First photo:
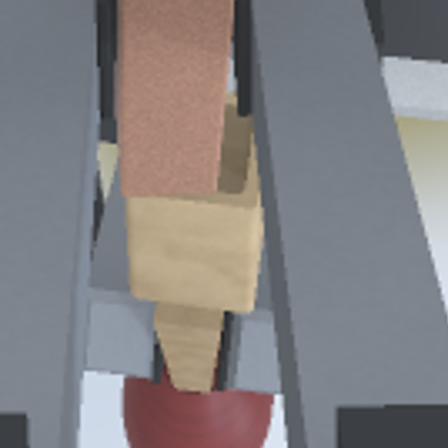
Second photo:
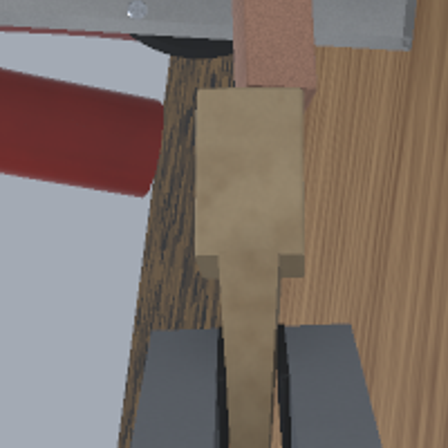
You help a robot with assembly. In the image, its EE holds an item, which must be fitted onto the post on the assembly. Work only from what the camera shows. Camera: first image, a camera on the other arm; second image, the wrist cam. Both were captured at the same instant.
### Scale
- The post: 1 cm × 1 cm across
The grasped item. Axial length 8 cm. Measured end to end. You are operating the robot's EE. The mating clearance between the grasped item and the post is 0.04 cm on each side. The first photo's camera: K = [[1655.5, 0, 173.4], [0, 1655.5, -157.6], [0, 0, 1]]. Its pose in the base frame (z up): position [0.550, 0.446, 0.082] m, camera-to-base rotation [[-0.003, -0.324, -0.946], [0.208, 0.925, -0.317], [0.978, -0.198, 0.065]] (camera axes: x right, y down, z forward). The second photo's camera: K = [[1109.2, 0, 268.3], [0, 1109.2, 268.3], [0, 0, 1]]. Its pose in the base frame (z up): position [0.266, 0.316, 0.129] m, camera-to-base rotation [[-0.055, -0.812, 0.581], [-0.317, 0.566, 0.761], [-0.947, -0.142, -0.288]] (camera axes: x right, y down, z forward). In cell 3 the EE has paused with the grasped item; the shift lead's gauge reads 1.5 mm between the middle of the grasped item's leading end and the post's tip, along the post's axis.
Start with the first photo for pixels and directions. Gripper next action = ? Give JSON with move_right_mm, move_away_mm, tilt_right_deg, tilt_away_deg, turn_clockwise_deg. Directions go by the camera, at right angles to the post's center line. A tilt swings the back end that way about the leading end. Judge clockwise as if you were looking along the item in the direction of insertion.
{"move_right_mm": -3.6, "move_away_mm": -1.9, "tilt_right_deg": -2, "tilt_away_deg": 3, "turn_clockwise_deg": 13}

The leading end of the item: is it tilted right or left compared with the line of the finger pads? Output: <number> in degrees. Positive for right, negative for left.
-2

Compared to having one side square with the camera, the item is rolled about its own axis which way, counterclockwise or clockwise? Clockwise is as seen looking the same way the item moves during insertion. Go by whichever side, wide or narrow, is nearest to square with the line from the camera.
Counterclockwise
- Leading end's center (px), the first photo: x=200, y=144
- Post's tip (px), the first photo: x=165, y=151
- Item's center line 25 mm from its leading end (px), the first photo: x=199, y=257
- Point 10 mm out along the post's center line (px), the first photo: x=164, y=195
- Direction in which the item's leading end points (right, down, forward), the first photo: [-0.01, -0.67, -0.75]
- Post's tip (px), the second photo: x=275, y=102
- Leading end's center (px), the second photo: x=251, y=106
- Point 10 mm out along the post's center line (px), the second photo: x=278, y=168
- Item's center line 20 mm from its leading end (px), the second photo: x=251, y=245
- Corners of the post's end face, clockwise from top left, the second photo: x=247, y=84, x=318, y=88, x=301, y=117, x=235, y=114
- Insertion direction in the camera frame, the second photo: [-0.04, -0.96, 0.28]
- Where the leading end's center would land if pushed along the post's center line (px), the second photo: x=251, y=96
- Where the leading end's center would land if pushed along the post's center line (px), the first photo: x=200, y=137

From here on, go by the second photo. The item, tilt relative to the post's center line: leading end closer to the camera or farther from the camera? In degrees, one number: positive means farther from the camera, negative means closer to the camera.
-3

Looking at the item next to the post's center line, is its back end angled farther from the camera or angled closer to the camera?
Farther
